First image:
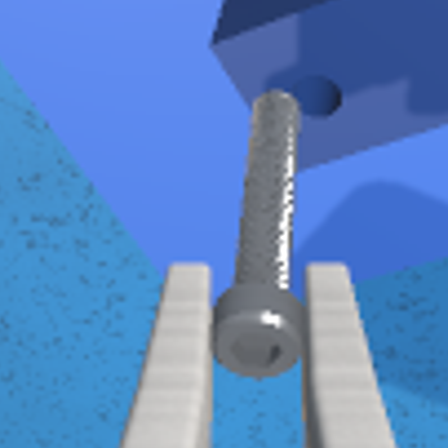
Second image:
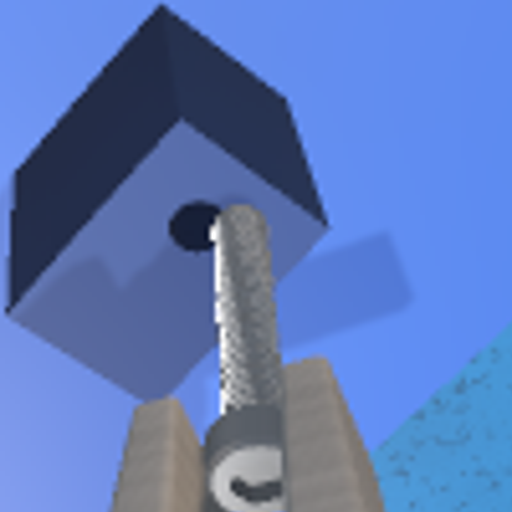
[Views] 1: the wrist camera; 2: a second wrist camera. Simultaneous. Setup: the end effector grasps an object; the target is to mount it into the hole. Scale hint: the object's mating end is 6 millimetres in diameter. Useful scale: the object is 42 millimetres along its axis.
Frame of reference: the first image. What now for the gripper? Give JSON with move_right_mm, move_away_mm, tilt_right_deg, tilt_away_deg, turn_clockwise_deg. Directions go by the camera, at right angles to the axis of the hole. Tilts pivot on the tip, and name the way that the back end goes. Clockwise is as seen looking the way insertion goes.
{"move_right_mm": 4.6, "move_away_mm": -0.7, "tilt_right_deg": -4, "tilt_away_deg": 2, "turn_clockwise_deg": 0}
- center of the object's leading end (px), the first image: (276,109)
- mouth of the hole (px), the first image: (316,96)
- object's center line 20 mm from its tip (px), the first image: (267,210)
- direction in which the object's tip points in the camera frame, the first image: [0.06, -0.73, 0.68]
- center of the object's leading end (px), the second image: (240,225)
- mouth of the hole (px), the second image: (198,226)
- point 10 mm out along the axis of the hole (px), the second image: (205,272)
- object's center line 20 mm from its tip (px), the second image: (248,333)
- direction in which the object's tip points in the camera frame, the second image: [-0.05, -0.68, 0.73]
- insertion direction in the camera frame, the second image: [-0.11, -0.64, 0.76]
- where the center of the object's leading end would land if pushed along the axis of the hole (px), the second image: (237,211)
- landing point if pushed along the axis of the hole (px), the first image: (279,93)
